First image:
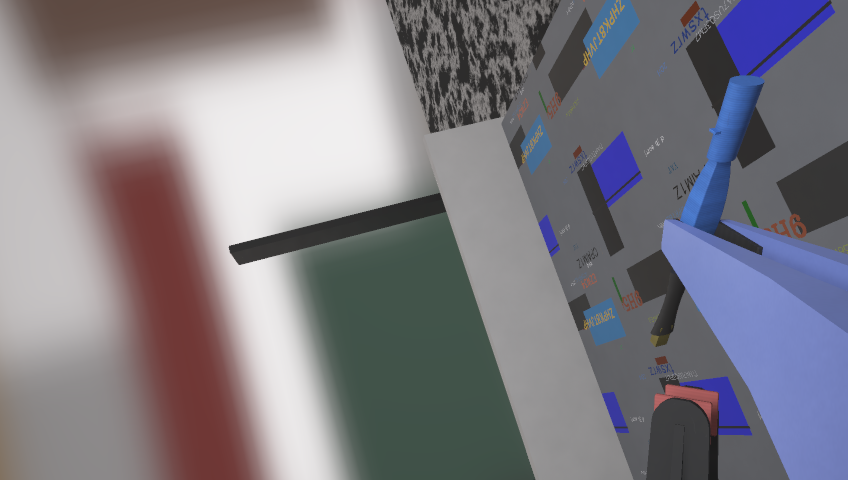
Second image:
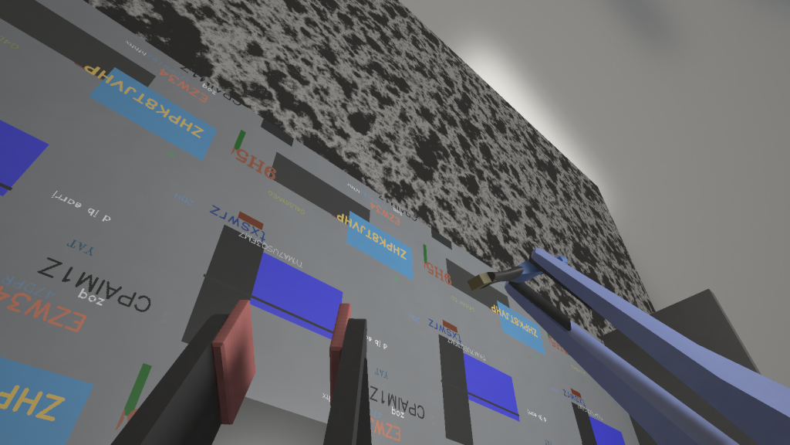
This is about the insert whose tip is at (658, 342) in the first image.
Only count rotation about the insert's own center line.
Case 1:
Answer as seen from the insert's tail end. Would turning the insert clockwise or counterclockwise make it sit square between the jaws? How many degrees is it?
18 deg clockwise

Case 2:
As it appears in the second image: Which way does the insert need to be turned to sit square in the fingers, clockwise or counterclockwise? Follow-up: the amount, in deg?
18 deg counterclockwise

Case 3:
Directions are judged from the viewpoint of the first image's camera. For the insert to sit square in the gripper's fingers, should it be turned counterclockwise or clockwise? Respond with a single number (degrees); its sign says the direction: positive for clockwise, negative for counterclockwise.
18

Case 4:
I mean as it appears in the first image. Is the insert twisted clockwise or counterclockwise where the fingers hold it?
counterclockwise
